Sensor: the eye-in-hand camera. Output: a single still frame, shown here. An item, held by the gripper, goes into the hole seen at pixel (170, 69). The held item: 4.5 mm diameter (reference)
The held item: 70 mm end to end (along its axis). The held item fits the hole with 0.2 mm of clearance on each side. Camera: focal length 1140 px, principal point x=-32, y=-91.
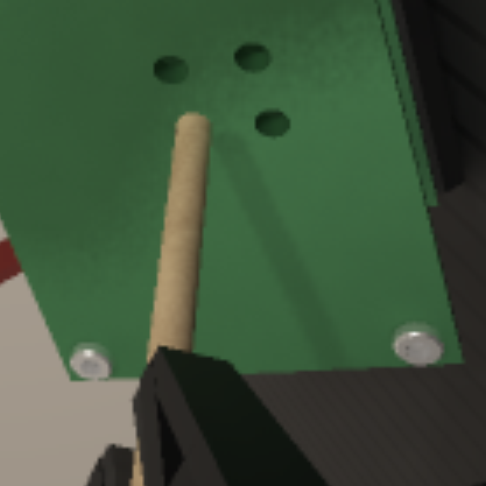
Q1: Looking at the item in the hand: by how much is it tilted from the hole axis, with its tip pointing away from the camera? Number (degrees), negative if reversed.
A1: 0
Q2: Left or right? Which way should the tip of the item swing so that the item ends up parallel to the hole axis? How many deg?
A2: 0°
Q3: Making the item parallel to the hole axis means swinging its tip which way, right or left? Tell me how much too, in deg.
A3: 0°
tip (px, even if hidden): x=194, y=124
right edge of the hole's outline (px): x=188, y=72
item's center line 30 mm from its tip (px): x=175, y=301
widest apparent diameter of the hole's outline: 36 px
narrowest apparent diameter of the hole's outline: 28 px
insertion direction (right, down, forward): [0.24, -0.48, 0.85]
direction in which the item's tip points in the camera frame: [0.24, -0.48, 0.85]
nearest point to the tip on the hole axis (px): x=164, y=111
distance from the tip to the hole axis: 4.2 mm
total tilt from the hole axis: 0°
